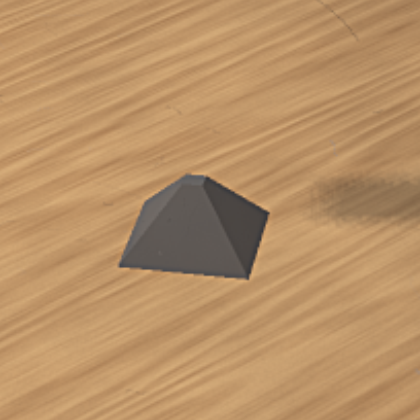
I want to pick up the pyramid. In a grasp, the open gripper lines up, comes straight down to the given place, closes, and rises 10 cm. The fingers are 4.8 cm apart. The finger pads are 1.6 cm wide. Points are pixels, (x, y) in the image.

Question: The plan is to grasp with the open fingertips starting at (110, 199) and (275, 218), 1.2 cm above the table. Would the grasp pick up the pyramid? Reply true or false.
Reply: false
